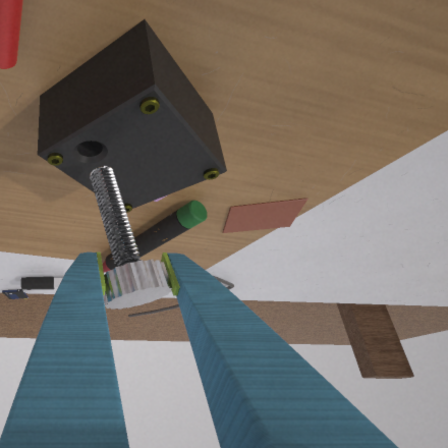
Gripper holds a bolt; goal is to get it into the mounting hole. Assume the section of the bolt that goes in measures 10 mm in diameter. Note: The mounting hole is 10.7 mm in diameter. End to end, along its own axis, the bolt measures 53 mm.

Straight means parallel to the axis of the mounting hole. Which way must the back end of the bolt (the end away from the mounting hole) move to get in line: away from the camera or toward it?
Toward it
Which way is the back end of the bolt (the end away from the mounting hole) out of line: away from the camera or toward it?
Away from the camera
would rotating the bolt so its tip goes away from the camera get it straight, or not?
yes
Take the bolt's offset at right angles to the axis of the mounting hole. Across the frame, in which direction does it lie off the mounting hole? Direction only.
right
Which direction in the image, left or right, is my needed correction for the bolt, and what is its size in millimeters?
Left, 4 mm
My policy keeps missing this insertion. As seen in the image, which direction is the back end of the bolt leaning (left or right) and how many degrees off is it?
Right, 11.5 degrees
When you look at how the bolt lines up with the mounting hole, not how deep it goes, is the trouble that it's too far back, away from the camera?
Yes
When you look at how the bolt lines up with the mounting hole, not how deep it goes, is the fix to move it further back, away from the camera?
No
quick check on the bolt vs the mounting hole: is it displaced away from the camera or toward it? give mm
away from the camera, 1 mm
